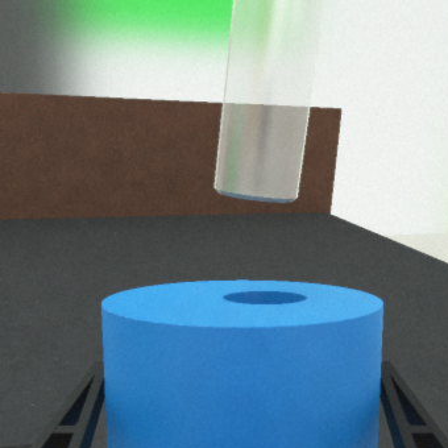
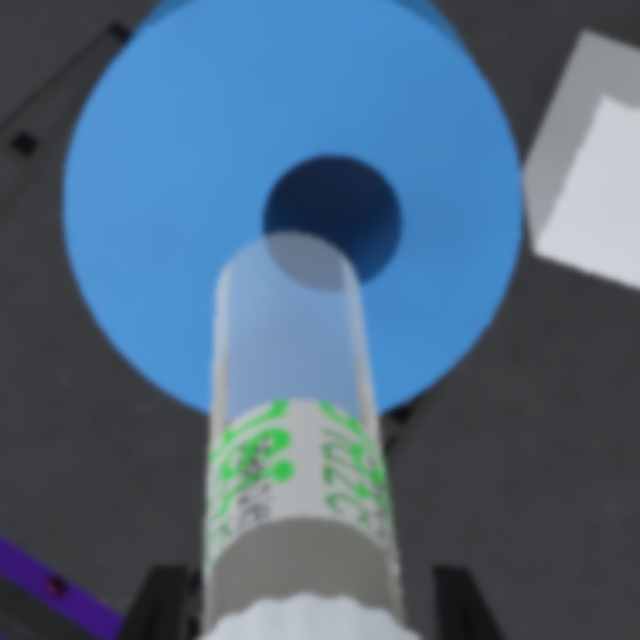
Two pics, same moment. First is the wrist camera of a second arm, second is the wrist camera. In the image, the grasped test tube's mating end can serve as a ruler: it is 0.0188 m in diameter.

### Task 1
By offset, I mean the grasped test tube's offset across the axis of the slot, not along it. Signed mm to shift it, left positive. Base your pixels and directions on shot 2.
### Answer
-6.1 mm
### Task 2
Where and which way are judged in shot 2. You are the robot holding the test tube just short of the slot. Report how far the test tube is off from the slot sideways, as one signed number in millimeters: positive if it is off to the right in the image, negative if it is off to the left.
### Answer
-6.1 mm
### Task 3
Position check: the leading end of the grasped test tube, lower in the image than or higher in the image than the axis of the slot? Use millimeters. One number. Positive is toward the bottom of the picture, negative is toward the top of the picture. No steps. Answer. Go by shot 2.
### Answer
3.9
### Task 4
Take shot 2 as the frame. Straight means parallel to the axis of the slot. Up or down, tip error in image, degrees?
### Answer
Up 9°
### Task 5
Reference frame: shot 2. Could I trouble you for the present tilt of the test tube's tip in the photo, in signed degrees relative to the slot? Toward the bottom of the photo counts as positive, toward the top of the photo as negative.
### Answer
-9°
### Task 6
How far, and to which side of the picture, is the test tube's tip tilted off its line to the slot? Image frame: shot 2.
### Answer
2° to the left
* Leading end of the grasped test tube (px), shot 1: [255, 196]
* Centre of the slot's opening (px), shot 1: [264, 297]
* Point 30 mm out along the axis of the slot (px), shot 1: [265, 170]
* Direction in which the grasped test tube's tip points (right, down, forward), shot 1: [-0.12, 0.95, 0.29]
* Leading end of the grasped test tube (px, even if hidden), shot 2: [287, 296]
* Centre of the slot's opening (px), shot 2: [332, 224]
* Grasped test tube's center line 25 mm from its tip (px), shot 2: [292, 385]
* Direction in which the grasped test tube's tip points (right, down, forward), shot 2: [-0.03, -0.48, 0.87]
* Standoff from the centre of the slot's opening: 24.1 mm
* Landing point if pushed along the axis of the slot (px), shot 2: [290, 250]
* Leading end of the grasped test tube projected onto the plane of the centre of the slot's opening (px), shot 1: [254, 302]
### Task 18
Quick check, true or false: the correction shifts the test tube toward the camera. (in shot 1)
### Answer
False
